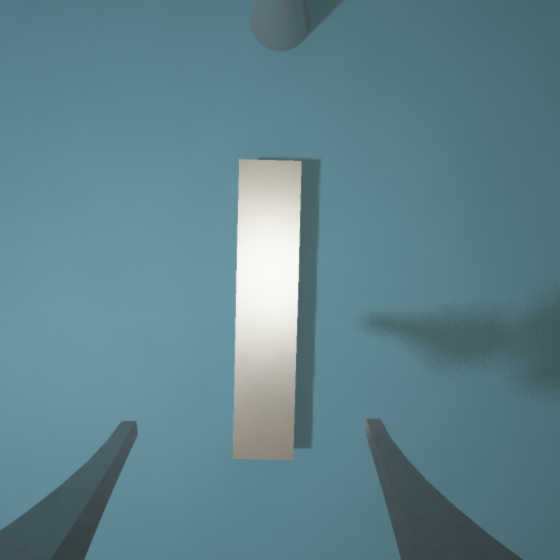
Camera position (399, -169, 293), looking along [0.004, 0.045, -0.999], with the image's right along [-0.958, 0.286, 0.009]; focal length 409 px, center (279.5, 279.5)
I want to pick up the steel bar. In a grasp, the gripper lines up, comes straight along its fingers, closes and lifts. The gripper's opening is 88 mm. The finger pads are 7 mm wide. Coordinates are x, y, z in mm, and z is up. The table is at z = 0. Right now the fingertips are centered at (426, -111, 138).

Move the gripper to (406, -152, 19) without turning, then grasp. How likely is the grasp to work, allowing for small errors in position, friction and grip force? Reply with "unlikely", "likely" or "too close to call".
too close to call
